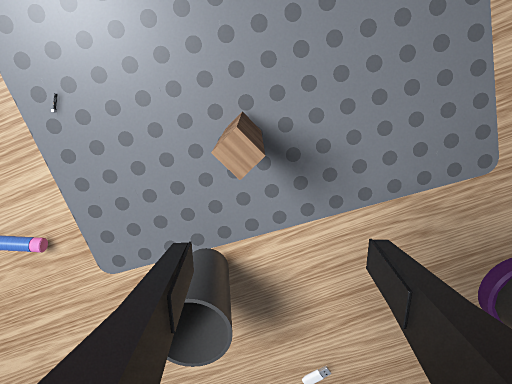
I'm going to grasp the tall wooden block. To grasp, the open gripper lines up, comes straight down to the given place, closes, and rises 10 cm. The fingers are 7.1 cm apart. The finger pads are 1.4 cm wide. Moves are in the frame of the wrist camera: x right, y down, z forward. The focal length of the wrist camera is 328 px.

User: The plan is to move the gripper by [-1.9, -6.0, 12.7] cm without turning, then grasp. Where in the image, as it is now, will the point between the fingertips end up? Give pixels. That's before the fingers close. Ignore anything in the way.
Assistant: [244, 148]

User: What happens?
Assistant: It's held firmly, and lifts cleanly.
